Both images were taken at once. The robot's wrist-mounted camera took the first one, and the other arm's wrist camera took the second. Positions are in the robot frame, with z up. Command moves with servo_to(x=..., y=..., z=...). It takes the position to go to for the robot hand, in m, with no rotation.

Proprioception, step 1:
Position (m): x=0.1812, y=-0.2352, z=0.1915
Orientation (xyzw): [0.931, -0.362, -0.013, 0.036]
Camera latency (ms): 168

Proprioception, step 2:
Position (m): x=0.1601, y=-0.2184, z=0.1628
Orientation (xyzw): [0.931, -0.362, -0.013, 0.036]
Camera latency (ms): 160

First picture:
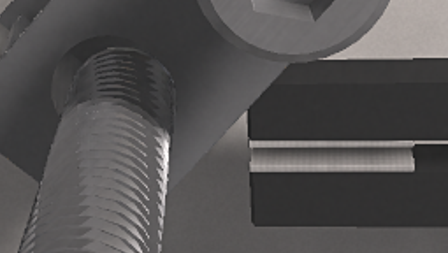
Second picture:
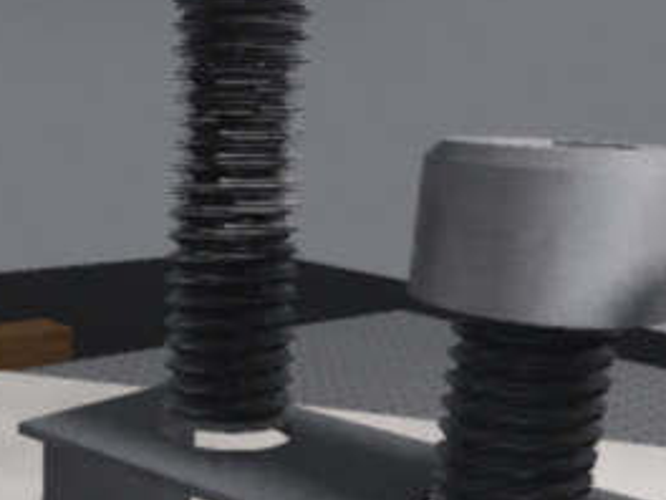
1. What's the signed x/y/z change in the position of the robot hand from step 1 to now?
x=-0.0211, y=0.0168, z=-0.0287
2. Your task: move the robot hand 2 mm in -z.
servo_to(x=0.1601, y=-0.2184, z=0.1608)
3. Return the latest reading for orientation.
[0.931, -0.362, -0.013, 0.036]
